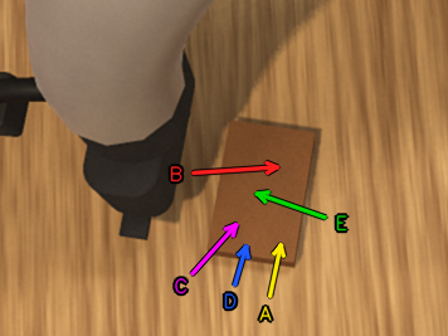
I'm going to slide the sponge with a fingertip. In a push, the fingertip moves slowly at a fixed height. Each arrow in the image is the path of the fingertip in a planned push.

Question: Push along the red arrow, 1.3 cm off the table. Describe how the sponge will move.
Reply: It slides, and turns clockwise by about 30° (seen from above).
